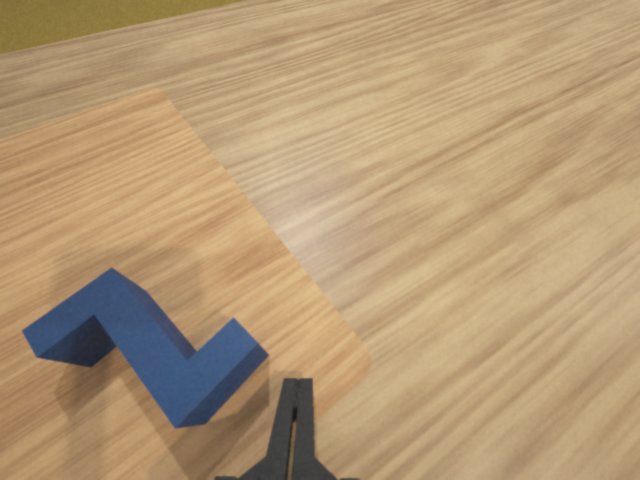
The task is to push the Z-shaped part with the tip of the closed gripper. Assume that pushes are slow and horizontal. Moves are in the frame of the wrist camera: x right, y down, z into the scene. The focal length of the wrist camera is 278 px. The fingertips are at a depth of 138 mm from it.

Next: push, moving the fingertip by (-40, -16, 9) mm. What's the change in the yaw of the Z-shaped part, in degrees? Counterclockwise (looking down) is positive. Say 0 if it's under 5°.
8

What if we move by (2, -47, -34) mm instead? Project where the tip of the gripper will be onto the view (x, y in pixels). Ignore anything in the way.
(296, 306)

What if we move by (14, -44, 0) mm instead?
(325, 296)

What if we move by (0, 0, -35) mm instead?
(290, 436)
